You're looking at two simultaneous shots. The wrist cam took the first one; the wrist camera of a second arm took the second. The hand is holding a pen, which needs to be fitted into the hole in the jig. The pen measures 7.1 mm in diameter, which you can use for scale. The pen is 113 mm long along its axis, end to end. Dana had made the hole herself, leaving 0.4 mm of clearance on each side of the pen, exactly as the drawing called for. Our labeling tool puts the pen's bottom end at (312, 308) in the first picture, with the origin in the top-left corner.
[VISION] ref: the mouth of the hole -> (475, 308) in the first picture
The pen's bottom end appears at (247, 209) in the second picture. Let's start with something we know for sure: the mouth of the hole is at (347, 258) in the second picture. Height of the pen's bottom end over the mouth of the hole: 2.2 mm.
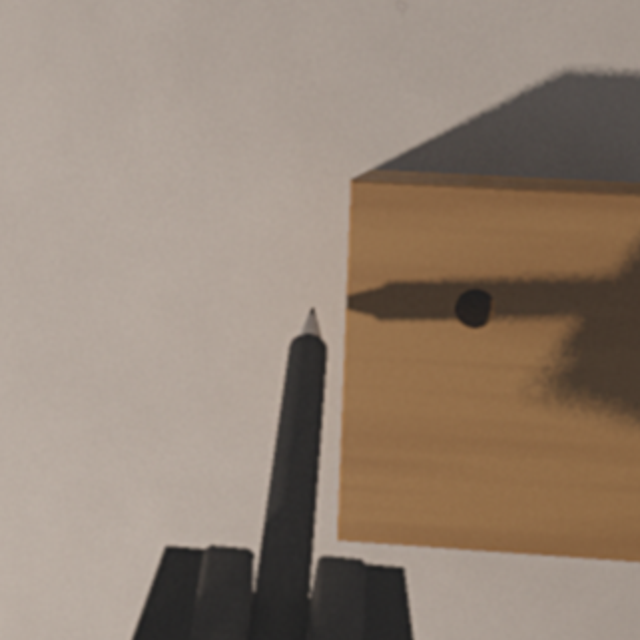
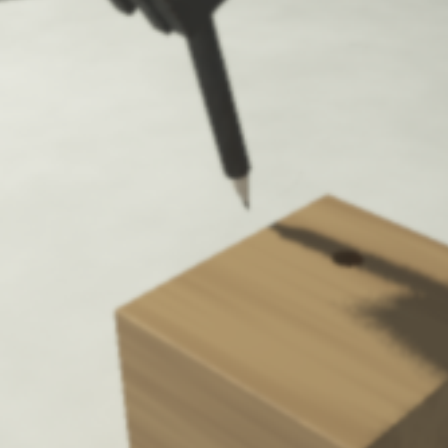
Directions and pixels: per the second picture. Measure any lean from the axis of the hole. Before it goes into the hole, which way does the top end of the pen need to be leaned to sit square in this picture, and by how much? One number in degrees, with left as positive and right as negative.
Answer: -9°
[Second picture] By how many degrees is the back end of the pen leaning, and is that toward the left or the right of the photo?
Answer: 9°, toward the left.
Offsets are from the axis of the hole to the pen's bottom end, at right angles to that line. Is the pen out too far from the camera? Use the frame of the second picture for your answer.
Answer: Yes
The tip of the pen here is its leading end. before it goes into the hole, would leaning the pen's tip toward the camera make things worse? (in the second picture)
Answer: no
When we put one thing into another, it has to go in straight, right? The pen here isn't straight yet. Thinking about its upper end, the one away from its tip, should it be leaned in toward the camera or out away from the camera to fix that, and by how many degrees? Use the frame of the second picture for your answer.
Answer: Out away from the camera, 18 degrees.
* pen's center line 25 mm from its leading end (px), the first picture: (304, 384)
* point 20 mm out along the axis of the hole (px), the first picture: (481, 331)
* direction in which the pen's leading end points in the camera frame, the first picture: [0.00, -0.58, 0.82]
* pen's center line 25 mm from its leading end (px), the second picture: (228, 137)
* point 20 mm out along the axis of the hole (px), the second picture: (351, 183)
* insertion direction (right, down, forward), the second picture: [0.01, 0.81, 0.59]
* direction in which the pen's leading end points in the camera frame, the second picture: [0.19, 0.58, 0.79]
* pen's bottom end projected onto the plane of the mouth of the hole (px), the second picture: (247, 216)
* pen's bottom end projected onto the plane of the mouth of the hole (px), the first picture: (314, 306)
